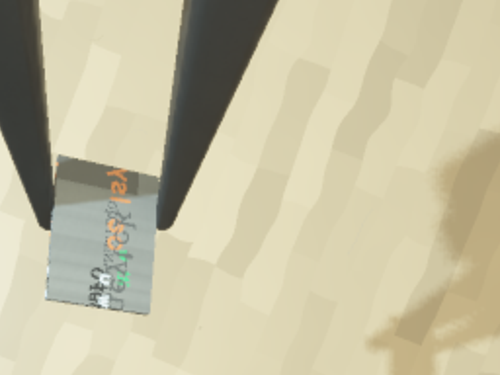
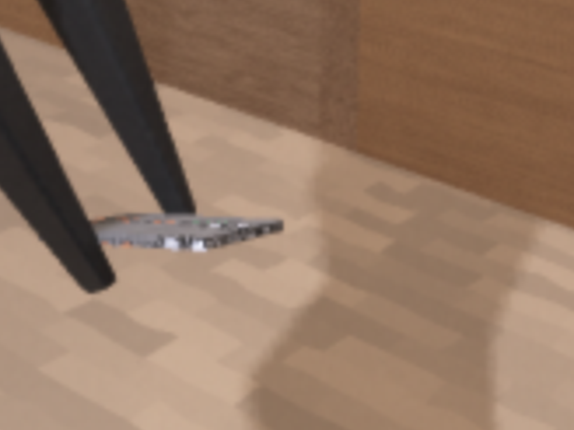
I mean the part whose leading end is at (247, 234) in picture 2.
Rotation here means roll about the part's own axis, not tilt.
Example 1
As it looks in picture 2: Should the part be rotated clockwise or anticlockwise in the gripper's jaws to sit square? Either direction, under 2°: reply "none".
anticlockwise
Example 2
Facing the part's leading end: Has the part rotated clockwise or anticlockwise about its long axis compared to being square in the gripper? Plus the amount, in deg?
clockwise, 18°
